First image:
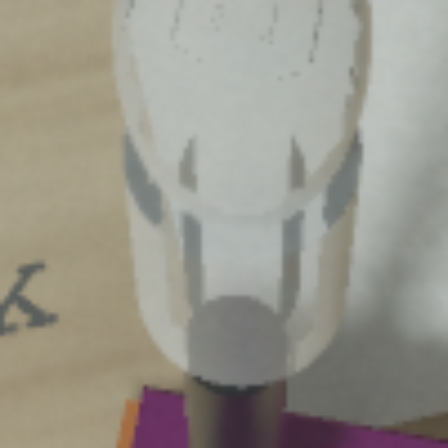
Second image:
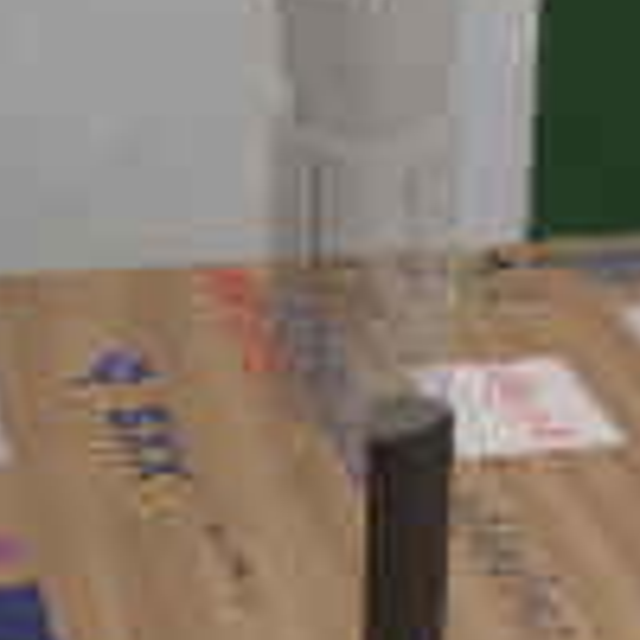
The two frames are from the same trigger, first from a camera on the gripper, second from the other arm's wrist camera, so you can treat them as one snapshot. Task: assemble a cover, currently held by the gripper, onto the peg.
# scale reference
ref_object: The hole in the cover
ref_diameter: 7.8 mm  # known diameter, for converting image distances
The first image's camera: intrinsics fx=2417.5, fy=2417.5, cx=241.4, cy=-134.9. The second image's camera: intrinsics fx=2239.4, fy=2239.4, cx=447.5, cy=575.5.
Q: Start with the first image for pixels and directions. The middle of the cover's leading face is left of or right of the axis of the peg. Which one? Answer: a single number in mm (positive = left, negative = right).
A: 0

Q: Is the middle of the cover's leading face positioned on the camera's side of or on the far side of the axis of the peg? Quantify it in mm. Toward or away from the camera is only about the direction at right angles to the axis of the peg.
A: far side, 4 mm

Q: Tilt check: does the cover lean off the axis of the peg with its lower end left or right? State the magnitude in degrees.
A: 0 degrees

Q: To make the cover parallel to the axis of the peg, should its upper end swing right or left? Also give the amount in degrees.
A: 0 degrees
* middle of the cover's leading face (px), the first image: x=242, y=285
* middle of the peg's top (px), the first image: x=235, y=345
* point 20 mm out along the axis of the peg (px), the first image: x=234, y=237
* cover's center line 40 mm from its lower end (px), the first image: x=242, y=27
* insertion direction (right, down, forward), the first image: [0.00, 0.50, 0.87]
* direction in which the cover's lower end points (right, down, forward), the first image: [0.00, 0.50, 0.87]
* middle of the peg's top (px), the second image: x=410, y=412
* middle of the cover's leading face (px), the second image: x=360, y=404
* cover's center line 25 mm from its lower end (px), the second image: x=366, y=101
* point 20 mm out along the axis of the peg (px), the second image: x=418, y=174
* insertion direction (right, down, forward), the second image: [-0.04, 0.88, 0.48]
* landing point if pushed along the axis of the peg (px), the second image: x=360, y=409
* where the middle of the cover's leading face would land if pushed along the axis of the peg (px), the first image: x=242, y=287
